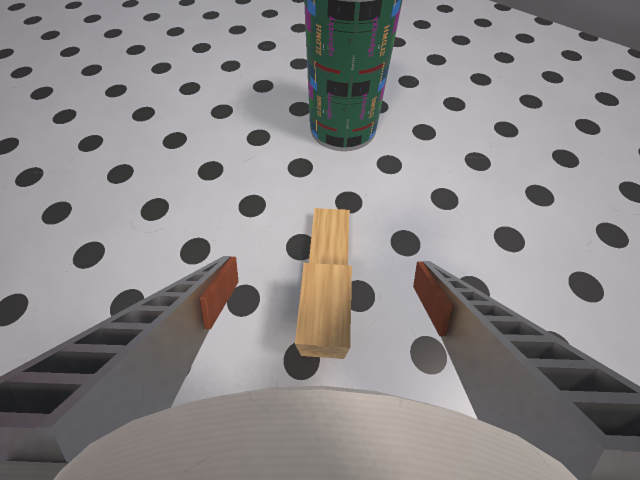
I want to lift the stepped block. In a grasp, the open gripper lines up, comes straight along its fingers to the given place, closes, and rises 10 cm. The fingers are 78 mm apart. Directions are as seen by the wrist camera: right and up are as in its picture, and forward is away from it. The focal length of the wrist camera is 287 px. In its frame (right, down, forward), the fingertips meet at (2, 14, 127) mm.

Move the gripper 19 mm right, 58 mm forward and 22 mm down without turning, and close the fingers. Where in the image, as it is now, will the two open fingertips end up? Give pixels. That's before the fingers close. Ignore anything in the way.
(293, 293) and (414, 297)

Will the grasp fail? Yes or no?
No
